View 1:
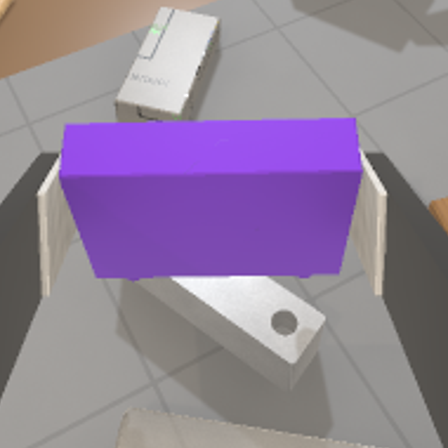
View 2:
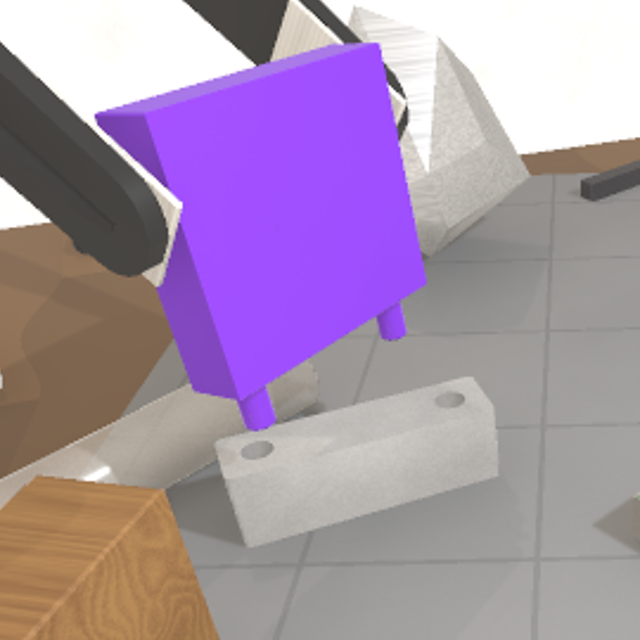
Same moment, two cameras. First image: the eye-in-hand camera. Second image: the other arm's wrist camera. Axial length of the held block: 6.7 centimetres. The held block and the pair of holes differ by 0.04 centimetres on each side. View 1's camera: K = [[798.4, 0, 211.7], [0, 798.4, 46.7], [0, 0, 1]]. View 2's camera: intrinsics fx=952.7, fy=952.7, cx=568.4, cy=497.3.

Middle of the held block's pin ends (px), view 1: [218, 269]
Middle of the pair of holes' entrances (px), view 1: [217, 276]
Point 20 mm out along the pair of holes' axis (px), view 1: [218, 241]
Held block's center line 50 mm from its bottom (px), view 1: [212, 183]
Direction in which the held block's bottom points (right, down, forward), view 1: [0.03, 0.62, 0.78]
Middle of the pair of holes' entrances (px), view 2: [356, 424]
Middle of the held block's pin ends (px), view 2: [332, 377]
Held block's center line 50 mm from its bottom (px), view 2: [274, 160]
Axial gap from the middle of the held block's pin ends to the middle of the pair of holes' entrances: 12.2 mm
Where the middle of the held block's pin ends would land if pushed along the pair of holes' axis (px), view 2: [342, 420]
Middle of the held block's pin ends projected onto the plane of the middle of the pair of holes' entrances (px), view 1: [218, 289]
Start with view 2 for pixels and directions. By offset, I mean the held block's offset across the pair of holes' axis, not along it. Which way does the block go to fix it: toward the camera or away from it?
Toward the camera, 3.0 mm.
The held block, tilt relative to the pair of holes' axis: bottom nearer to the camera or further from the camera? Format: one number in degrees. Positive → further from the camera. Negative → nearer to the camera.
-6
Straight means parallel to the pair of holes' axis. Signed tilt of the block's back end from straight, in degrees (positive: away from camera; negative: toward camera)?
+6°
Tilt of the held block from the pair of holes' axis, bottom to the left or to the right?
Right
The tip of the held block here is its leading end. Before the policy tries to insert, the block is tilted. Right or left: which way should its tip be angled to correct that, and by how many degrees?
Left, 3 degrees
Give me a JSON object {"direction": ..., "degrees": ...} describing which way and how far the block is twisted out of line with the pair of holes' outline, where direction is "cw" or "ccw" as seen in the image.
{"direction": "ccw", "degrees": 37}
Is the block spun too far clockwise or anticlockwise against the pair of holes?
anticlockwise
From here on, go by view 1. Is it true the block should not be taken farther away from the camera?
No
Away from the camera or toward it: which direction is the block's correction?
Away from the camera.
